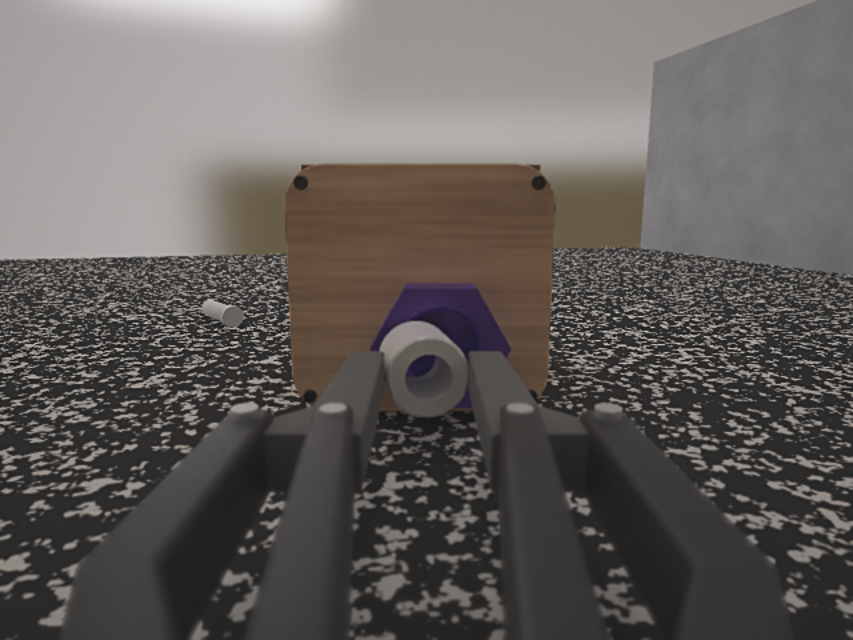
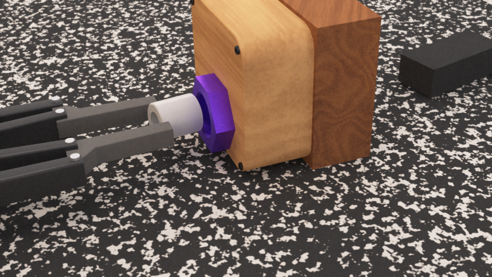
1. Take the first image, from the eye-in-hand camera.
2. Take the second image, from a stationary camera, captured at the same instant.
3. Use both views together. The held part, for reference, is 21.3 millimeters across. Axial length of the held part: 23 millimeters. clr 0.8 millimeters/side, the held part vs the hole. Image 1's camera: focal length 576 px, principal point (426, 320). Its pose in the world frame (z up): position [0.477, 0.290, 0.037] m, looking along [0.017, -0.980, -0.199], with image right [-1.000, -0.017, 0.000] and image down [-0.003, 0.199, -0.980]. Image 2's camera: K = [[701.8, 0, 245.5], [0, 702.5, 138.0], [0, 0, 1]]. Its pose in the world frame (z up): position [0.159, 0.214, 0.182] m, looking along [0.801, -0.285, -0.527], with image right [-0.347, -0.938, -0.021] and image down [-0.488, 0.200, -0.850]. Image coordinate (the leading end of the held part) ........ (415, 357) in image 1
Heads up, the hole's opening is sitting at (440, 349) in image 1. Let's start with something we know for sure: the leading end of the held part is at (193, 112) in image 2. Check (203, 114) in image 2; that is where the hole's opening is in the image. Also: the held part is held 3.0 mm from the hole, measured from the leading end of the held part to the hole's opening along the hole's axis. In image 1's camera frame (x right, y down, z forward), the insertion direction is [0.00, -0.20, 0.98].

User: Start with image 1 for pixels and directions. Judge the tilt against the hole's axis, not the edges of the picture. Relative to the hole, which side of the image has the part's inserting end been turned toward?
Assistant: Left
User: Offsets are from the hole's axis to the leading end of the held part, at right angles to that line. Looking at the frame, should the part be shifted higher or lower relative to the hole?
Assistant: Higher
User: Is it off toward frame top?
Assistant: No
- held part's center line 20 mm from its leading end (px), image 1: (426, 374)
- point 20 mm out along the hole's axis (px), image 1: (442, 368)
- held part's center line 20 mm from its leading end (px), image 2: (160, 121)
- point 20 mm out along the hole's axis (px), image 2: (167, 122)
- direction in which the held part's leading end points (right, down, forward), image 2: [0.86, -0.26, 0.45]
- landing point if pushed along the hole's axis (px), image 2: (199, 111)
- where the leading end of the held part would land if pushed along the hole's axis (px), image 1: (415, 354)
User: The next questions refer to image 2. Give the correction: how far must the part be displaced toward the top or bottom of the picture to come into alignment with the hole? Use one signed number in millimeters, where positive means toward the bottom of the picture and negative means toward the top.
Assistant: +2.5 mm
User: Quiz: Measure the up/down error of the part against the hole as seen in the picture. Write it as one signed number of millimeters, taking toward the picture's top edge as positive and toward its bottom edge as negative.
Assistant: +2.5 mm
